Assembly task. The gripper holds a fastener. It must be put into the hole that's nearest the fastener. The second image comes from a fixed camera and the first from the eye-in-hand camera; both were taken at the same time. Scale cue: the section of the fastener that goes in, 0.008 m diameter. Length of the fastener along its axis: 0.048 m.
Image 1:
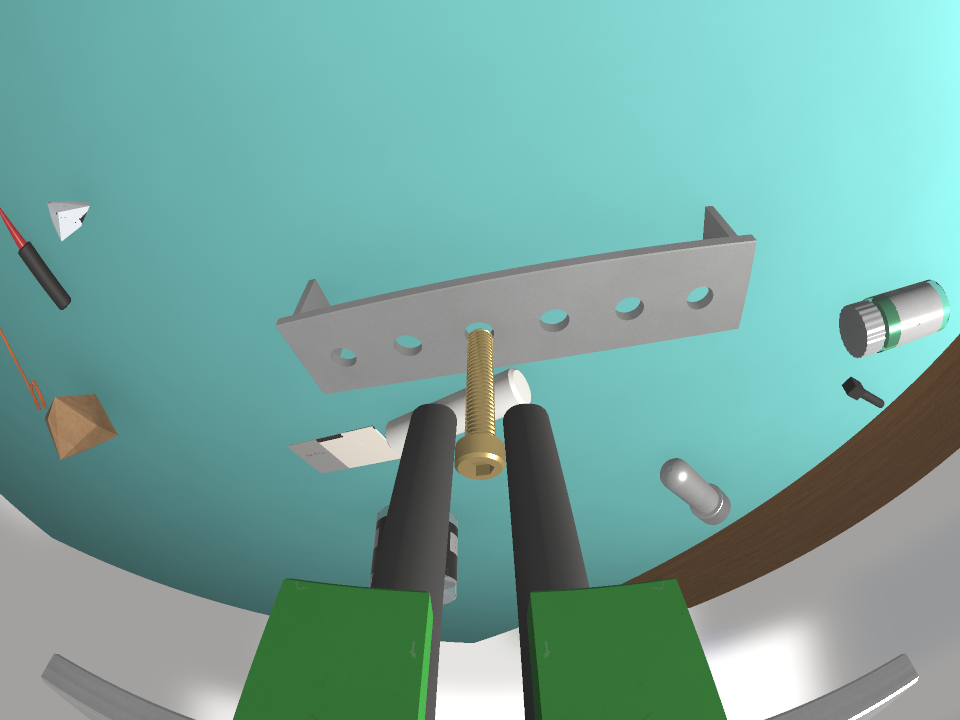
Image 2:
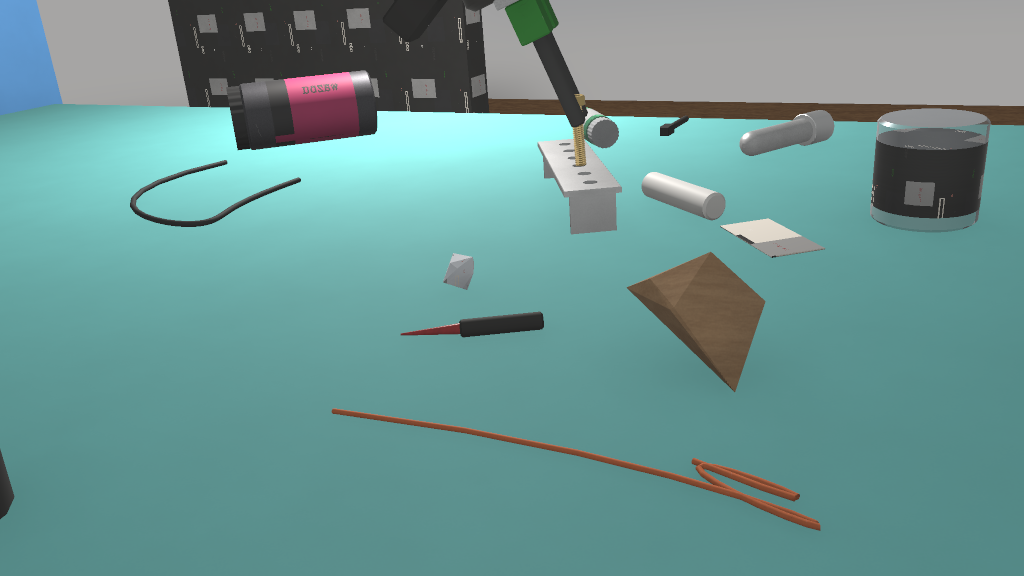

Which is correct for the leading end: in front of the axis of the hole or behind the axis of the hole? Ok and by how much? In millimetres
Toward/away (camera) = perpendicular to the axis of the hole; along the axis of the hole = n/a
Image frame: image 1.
1.4 mm behind
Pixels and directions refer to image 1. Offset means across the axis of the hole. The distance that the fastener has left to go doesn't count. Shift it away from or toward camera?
Toward
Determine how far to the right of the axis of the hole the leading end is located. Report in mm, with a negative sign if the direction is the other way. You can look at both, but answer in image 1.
0.4
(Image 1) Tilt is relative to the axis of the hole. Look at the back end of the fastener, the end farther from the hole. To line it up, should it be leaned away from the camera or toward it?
Away
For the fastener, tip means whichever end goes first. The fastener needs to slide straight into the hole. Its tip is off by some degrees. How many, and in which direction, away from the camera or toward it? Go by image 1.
2 degrees, away from the camera.
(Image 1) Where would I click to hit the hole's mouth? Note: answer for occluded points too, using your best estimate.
(479, 333)
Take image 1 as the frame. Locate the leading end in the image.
(480, 337)
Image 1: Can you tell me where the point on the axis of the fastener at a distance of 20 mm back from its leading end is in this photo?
(480, 384)
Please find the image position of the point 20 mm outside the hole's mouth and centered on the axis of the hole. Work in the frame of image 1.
(479, 382)
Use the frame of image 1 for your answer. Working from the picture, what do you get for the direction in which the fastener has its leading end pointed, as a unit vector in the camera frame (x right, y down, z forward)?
[0.00, -0.70, 0.71]
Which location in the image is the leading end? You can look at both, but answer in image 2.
(580, 164)
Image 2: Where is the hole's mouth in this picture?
(579, 165)
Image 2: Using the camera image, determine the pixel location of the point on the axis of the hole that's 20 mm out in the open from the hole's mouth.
(577, 136)
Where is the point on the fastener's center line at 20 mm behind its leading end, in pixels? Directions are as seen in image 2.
(578, 136)
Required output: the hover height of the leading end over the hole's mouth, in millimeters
0.3
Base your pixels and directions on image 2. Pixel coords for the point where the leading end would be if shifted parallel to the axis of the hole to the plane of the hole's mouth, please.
(581, 165)
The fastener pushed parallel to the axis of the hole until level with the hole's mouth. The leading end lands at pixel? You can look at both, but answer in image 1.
(480, 336)
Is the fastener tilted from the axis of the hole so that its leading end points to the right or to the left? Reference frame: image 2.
Right
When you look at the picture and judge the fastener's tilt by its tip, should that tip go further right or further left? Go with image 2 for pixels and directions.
The tip should go further left.
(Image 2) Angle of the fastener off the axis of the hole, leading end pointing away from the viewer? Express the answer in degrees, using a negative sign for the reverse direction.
0
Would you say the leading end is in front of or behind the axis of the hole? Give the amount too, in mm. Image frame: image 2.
0.2 mm behind
